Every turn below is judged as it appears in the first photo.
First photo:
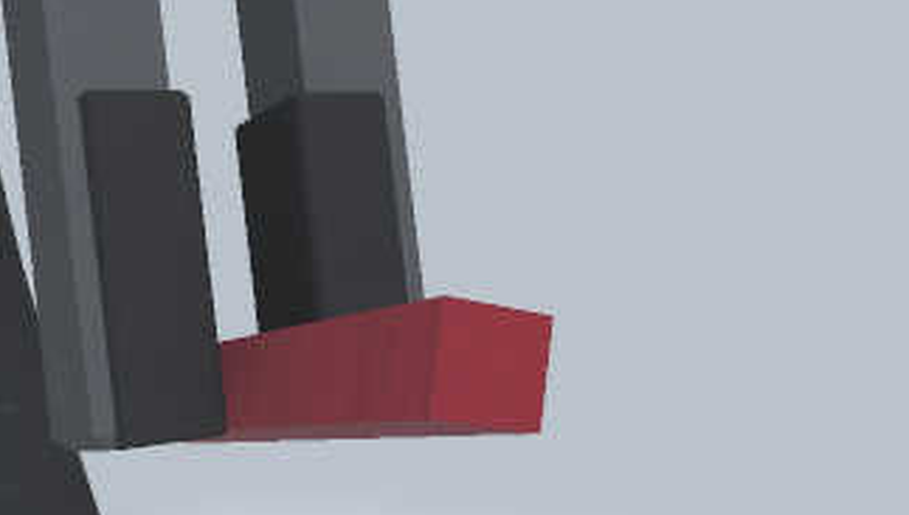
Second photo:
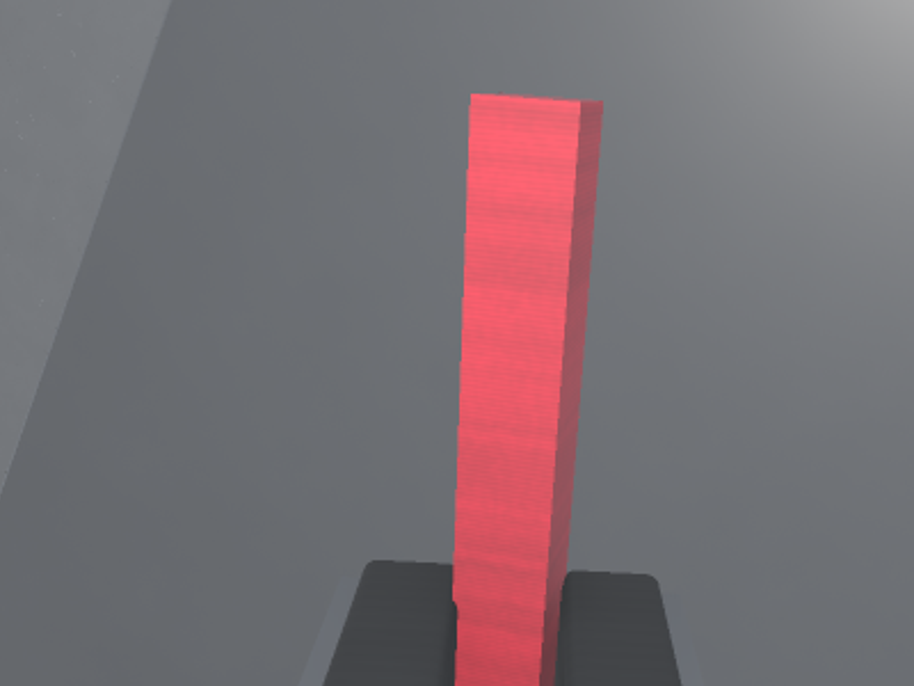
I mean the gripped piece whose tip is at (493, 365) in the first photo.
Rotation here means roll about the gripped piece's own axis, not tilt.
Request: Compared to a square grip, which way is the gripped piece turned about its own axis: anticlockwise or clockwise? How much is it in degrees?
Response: 15 deg clockwise

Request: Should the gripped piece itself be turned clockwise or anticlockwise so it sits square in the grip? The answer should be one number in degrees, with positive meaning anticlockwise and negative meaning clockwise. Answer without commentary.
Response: 15
